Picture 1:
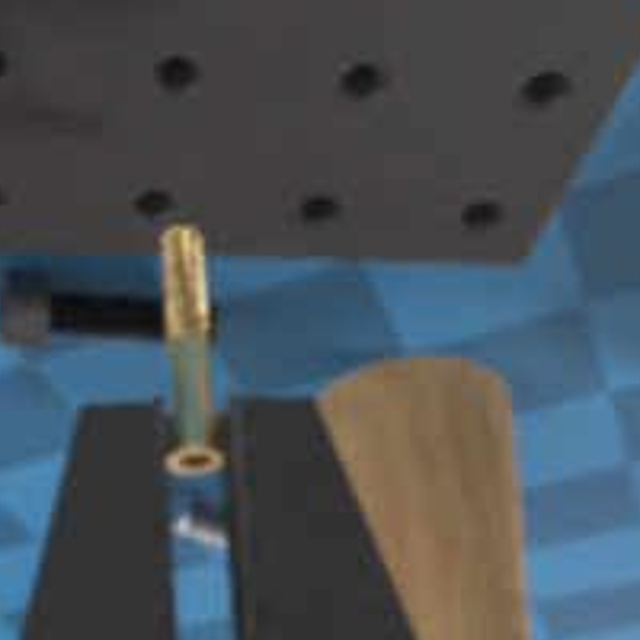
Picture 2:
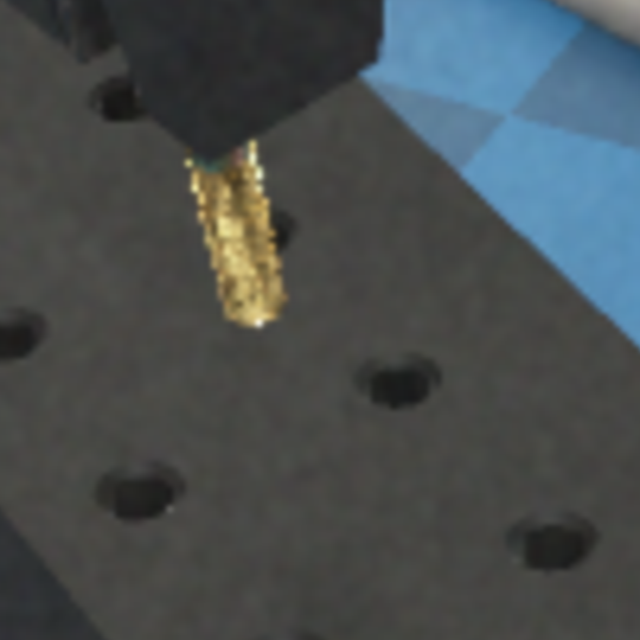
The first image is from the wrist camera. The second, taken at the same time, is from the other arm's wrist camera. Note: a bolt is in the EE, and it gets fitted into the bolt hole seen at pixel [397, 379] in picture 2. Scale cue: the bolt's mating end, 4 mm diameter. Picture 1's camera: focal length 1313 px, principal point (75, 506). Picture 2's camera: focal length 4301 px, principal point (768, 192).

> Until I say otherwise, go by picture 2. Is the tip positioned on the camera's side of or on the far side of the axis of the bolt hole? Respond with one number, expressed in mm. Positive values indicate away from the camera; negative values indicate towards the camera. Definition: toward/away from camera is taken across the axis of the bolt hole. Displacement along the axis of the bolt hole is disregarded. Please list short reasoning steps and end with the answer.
Picture 2: tip at (256, 304), bolt hole at (397, 379)
Picture 1: tip at (181, 236), bolt hole at (177, 78)
Let g be the gap along the axis, d the offset away from picture 2's camera, and s the offset to the right in picture 2
s ≈ -8.5 mm
In picture 2 it looks 5.4 mm out along the axis: 0.77 g + 0.64 d + 0.01 s = 5.4
In picture 1 it looks 15.5 mm out along the axis: 0.68 g - 0.45 d - 0.57 s = 15.5
Solving: g = 11.9 mm, d = -5.7 mm
Final answer: -5.7

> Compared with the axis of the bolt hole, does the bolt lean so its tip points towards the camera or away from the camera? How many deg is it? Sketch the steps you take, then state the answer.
If it were straight, the bolt would be seen about 51° from end-on
It's seen about 49° from end-on
Its tail end leans 51 - 49 = 2° towards the camera, so its tip points away from the camera
Final answer: 2° away

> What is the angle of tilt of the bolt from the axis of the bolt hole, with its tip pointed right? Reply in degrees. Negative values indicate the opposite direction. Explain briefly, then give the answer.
Tip at (256, 304)
10 mm back along its center line: (227, 185)
If it were straight, that would be at (242, 178)
The difference has a component of 15.4 px left
At about 16.4 px/mm, that's 15.4 / 16.4 = 0.9 mm
Its tail end leans asin(0.9 / 10) = 5° that way, so its tip points right
Final answer: 5
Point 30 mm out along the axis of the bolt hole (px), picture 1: (197, 317)
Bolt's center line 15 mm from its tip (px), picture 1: (189, 364)
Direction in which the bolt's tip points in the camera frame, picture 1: [-0.02, -0.92, 0.39]
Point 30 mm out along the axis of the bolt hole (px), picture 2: (366, 6)
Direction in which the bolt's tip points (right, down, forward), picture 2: [0.10, 0.75, 0.65]
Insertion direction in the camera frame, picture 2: [0.01, 0.79, 0.61]
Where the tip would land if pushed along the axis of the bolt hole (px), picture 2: (271, 447)
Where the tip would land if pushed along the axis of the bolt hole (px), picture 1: (174, 151)
